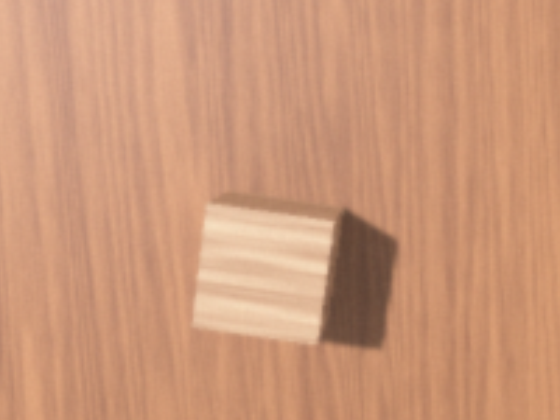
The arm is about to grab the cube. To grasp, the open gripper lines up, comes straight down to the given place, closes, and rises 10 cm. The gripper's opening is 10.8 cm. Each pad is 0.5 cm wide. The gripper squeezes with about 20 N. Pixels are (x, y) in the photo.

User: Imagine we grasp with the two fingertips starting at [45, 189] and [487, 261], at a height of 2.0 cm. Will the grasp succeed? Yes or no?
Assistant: Yes
